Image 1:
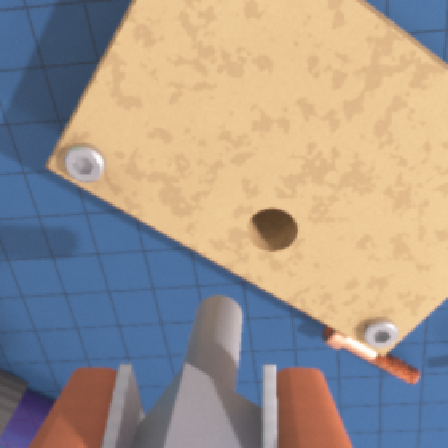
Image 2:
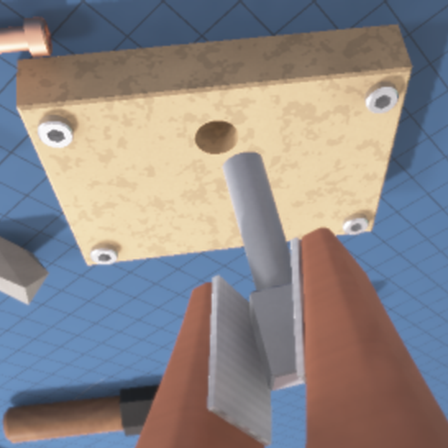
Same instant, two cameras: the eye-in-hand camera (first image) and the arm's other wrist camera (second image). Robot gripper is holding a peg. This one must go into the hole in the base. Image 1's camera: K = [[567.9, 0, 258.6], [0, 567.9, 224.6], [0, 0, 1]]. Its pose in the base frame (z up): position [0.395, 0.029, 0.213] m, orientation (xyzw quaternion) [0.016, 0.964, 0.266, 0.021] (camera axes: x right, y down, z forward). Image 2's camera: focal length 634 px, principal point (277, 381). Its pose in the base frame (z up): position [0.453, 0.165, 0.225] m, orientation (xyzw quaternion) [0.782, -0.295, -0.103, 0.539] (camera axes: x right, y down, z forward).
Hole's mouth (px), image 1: (272, 230)
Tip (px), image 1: (218, 316)
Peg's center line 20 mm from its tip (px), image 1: (206, 388)
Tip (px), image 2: (242, 163)
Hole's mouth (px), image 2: (216, 137)
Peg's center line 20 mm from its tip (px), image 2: (270, 263)
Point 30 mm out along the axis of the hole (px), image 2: (235, 257)
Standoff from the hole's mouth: 17 mm
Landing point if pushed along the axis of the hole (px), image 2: (230, 97)
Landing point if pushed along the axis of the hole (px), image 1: (227, 258)
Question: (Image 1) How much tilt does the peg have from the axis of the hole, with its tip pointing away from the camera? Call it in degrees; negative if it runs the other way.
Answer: +13
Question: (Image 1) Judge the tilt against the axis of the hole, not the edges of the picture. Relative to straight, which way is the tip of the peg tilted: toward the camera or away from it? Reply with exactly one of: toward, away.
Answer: away
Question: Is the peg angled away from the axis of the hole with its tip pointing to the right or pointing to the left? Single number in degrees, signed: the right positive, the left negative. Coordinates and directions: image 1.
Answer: 0
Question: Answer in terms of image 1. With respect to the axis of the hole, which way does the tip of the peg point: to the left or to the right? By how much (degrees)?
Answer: 0°
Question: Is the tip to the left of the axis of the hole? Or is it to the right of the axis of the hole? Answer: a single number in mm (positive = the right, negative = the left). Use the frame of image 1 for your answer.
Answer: -8
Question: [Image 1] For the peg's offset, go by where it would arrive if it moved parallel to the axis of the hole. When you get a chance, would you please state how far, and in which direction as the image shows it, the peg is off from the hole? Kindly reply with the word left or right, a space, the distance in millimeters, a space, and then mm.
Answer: left 8 mm
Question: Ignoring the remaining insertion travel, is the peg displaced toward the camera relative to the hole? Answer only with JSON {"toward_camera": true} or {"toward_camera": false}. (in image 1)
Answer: {"toward_camera": false}
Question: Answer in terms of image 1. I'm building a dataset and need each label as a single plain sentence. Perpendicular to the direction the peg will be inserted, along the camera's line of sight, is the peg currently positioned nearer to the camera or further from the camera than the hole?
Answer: It is positioned further from the camera.
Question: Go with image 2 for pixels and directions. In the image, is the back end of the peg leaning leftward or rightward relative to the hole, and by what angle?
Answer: Rightward, 6°
